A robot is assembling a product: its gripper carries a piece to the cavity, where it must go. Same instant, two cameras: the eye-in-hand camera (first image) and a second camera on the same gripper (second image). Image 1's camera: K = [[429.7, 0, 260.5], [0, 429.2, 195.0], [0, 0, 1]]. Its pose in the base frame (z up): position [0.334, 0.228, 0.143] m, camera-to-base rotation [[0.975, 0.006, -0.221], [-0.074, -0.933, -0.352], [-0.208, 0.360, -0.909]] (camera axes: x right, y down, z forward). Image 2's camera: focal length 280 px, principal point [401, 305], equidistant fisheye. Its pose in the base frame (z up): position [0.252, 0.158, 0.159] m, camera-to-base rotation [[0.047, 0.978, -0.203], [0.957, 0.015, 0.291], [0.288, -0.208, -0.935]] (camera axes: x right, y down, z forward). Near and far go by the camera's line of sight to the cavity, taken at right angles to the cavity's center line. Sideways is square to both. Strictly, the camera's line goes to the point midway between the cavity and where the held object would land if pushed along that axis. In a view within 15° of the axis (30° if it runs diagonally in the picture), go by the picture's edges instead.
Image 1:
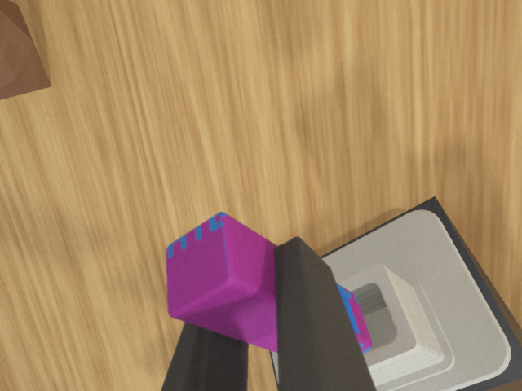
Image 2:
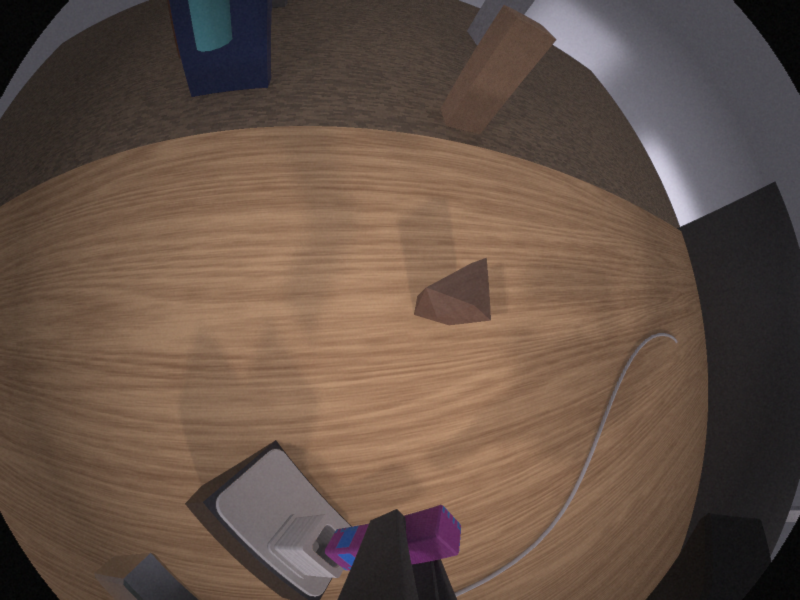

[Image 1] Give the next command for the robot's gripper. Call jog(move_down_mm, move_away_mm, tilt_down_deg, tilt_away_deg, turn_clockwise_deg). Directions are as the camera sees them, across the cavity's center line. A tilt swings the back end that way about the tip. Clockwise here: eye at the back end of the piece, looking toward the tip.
jog(-4.5, 1.4, 2, -2, 0)
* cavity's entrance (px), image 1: [358, 319]
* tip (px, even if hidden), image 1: [338, 330]
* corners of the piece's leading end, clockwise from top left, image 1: [309, 315], [354, 294], [372, 347], [322, 367]
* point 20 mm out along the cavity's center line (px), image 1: [320, 301]
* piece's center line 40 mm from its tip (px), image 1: [230, 278]
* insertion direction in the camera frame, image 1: [0.59, 0.40, 0.70]
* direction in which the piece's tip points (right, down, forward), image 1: [0.60, 0.44, 0.67]
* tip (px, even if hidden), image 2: [341, 549]
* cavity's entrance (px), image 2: [331, 546]
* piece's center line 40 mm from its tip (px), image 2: [426, 535]
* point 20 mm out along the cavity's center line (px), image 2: [365, 543]
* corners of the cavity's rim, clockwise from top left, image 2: [327, 522], [349, 543], [336, 569], [311, 548]
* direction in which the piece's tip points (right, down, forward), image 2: [-0.80, 0.54, 0.25]
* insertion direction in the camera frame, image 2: [-0.79, 0.53, 0.29]
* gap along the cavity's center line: 10.4 mm
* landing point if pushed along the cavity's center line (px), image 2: [324, 550]
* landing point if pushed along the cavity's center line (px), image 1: [357, 338]

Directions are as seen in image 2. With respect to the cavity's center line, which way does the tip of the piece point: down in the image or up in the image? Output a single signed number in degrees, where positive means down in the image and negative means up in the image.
2.1
